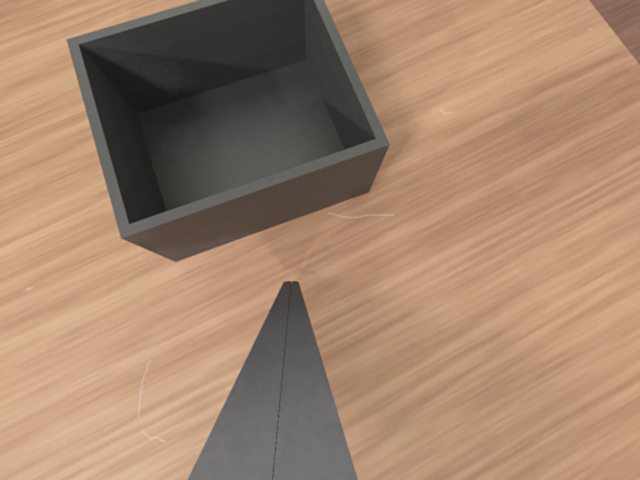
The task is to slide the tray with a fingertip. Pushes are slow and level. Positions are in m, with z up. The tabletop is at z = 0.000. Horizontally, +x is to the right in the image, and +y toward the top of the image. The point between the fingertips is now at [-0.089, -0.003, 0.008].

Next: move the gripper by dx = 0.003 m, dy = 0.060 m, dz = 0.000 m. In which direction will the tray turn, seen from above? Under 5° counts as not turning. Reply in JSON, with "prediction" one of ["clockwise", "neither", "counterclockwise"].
{"prediction": "counterclockwise"}

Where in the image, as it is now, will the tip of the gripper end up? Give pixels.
[300, 165]

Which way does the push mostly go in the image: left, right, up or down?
up

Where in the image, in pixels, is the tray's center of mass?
[239, 132]
